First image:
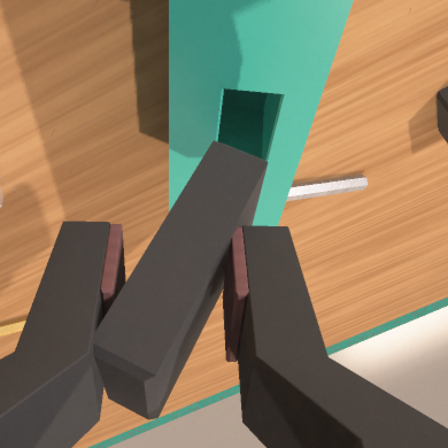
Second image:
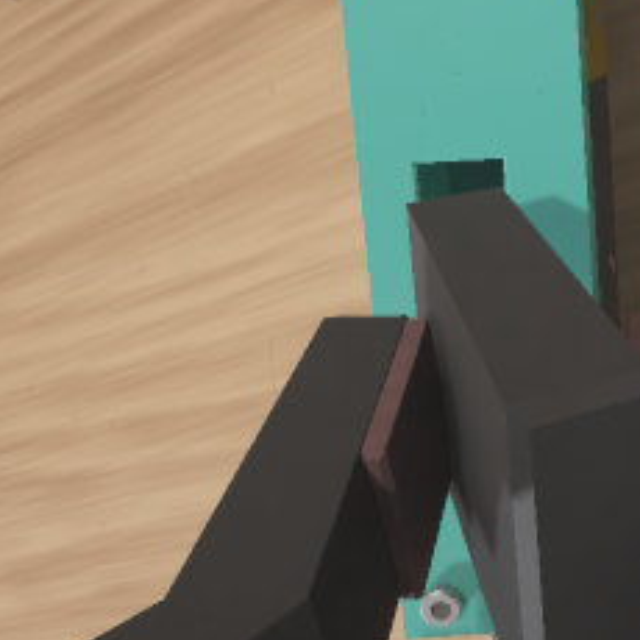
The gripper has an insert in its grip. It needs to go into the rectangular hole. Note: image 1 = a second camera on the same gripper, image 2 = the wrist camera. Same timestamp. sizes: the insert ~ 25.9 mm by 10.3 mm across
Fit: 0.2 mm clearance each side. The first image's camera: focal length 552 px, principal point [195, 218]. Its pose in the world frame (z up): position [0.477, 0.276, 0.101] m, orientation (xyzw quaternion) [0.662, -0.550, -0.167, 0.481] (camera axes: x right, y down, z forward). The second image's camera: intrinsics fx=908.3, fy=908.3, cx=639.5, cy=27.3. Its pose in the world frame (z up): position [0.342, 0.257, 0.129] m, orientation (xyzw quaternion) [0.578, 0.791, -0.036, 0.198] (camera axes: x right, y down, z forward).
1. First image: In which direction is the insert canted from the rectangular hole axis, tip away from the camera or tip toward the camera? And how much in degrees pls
away, 2.6°
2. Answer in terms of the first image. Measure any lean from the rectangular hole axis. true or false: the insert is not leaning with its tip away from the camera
false
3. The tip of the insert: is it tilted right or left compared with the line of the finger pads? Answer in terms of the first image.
right
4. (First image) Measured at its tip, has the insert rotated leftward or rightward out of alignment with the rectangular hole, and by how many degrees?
Rightward, 20.7°
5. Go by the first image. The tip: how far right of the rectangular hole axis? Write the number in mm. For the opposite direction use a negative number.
-1.2
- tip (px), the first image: [235, 189]
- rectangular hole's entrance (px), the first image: [244, 138]
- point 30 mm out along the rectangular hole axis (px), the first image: [237, 271]
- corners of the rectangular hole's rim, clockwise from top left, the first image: [223, 90], [281, 95], [261, 178], [213, 173]
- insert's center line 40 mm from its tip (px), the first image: [133, 374]
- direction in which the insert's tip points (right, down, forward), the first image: [0.44, -0.75, 0.49]
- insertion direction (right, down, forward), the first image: [0.09, -0.85, 0.52]
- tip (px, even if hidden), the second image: [461, 301]
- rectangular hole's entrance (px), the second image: [467, 262]
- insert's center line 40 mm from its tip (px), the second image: [581, 538]
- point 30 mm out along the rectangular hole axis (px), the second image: [419, 398]
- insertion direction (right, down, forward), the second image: [-0.04, -0.17, 0.99]
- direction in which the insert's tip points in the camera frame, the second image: [-0.39, -0.15, 0.91]
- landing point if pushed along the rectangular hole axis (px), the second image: [476, 256]
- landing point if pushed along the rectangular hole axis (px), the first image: [238, 140]
